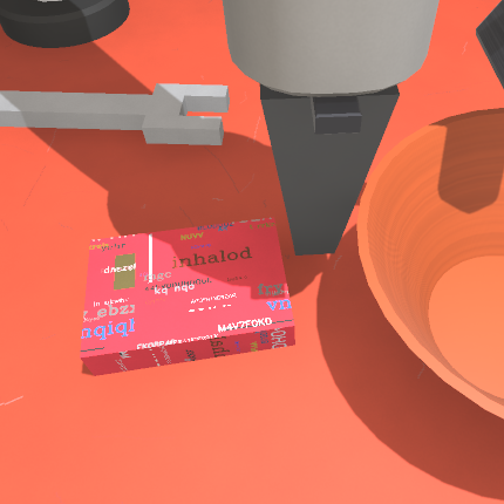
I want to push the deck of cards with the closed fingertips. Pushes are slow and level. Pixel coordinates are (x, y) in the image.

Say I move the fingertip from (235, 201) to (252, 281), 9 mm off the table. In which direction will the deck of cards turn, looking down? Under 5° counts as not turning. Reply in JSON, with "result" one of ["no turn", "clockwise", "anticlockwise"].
{"result": "clockwise"}
